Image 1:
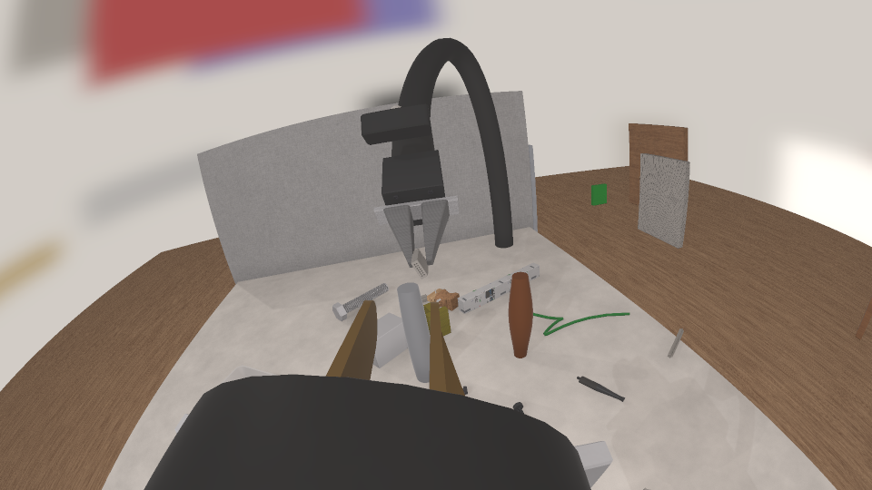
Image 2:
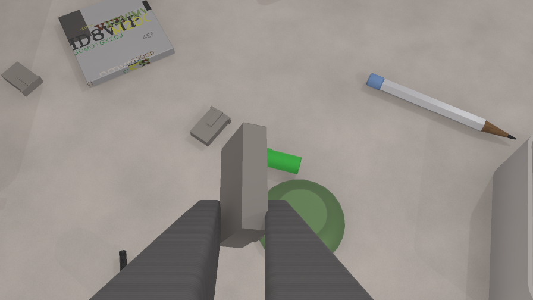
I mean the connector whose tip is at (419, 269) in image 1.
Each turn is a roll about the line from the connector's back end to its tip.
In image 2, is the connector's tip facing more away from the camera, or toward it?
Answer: away
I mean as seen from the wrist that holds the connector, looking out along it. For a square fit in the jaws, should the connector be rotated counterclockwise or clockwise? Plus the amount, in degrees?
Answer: counterclockwise, 23°
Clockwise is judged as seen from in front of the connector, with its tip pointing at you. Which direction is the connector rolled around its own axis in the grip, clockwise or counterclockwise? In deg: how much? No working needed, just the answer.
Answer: counterclockwise, 23°
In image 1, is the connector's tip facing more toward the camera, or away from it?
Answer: toward
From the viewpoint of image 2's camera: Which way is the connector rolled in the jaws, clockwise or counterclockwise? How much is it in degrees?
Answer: clockwise, 23°
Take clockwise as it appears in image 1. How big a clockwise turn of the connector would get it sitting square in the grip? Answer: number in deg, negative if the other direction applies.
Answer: 23
